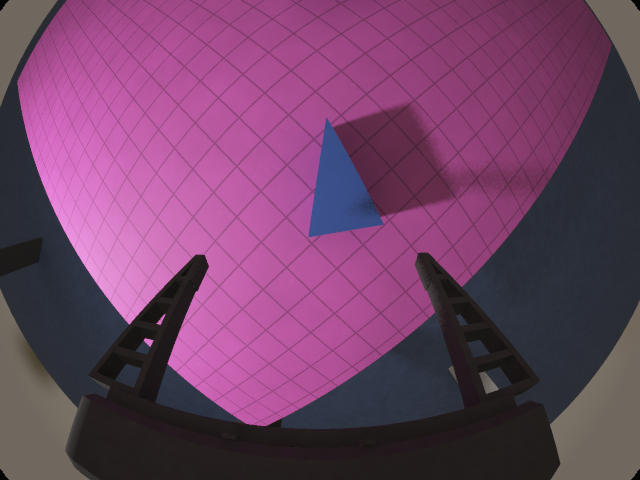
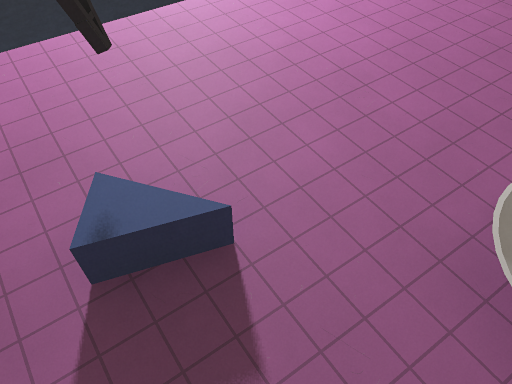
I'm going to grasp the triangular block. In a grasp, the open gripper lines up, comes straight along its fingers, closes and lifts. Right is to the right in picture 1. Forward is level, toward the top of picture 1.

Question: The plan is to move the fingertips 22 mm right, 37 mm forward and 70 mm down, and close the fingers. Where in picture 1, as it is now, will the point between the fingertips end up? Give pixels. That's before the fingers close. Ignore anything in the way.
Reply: (343, 187)

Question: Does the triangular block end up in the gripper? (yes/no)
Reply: yes

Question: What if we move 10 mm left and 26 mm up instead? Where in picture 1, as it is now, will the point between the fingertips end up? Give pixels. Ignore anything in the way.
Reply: (280, 278)

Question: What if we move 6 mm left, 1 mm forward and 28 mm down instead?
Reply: (300, 247)

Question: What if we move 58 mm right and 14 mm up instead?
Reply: (432, 267)

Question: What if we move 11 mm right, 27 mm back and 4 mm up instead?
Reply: (331, 314)

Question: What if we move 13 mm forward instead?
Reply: (309, 234)

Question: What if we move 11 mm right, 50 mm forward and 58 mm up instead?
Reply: (343, 123)

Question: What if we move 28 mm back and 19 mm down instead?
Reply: (311, 297)

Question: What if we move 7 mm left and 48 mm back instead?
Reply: (298, 341)
